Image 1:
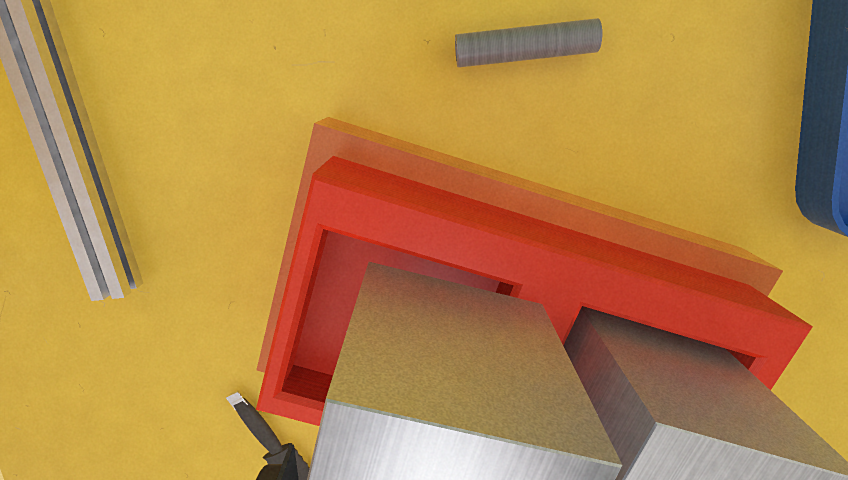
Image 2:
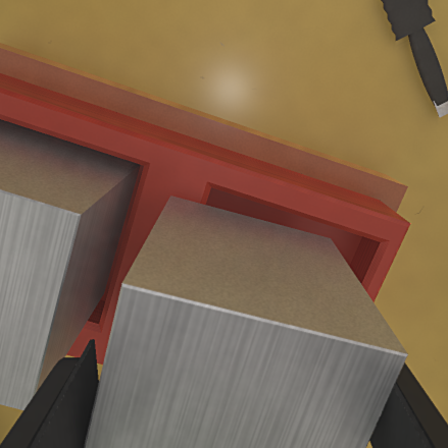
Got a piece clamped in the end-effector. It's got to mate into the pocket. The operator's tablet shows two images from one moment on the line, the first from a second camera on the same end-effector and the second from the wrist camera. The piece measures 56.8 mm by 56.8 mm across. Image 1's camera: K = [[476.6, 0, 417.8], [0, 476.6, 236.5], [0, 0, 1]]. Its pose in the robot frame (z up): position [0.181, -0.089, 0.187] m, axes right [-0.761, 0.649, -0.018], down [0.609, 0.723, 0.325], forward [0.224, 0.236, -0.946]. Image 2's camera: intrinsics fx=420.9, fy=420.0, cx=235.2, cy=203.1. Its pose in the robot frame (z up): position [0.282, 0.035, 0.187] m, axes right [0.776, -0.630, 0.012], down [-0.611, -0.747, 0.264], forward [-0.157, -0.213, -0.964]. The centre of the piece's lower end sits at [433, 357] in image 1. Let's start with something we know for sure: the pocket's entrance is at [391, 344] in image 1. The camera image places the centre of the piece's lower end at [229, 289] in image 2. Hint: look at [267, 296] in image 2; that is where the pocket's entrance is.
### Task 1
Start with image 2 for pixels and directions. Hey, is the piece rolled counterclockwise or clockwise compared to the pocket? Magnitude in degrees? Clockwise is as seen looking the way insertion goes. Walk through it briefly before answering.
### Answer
Across its leading end, its midline runs from [152, 270] to [304, 308]
Matched to the pocket, that would run from [153, 266] to [303, 311]
So it's rolled about 3° counterclockwise
So: Counterclockwise, 3 deg
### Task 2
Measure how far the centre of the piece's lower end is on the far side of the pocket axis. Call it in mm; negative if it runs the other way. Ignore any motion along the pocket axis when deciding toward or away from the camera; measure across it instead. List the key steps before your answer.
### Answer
Image 2: leading end at [229, 289], pocket at [267, 296]
Image 1: leading end at [433, 357], pocket at [391, 344]
Let g be the gap along the axis, d the offset away from image 2's camera, and s the offset to the right in image 2
s ≈ -13.5 mm
In image 2 it looks -4.4 mm out along the axis: 0.47 g + 0.88 d + 0.08 s = -4.4
In image 1 it looks 2.7 mm out along the axis: 0.53 g - 0.82 d + 0.21 s = 2.7
Solving: g = 2.5 mm, d = -5.1 mm
So: -5.1
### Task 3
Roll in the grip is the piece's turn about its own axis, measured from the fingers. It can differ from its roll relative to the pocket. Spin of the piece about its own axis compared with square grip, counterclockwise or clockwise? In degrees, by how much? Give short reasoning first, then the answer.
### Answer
Across its leading end, its midline runs from [152, 270] to [304, 308]
Square in the fingers, that would run from [150, 290] to [308, 289]
So it's rolled about 16° clockwise
So: Clockwise, 16 deg
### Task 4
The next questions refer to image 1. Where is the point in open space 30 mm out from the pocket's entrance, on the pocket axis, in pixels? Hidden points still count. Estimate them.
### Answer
[384, 401]
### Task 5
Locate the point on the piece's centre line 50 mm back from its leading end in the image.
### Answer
[435, 477]
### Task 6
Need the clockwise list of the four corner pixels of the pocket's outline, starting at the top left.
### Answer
[321, 230], [514, 288], [451, 440], [279, 394]
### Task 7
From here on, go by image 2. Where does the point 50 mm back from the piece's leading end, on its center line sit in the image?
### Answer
[229, 383]
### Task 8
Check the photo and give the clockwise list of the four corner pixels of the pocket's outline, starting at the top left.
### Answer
[211, 188], [382, 244], [316, 389], [159, 344]
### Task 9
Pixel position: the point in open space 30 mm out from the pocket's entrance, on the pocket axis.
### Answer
[276, 343]
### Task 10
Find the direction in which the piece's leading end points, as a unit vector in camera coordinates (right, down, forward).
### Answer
[-0.01, -0.26, 0.96]
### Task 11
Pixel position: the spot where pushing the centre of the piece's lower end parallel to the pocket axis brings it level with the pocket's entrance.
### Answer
[229, 286]
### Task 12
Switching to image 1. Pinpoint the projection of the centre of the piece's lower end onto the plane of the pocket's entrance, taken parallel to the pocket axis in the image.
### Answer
[433, 353]
